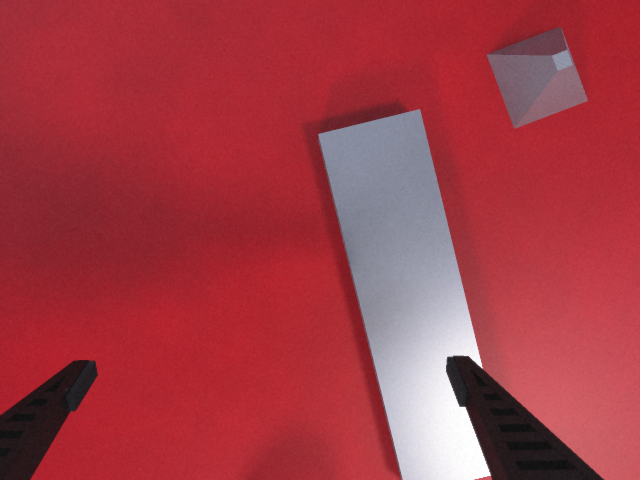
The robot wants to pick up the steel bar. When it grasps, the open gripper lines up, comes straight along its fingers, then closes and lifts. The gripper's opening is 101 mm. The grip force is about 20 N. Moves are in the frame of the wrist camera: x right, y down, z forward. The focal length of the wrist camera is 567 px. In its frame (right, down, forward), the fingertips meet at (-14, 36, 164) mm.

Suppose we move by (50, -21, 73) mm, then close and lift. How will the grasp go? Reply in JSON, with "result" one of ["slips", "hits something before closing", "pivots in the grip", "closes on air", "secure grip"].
{"result": "secure grip"}
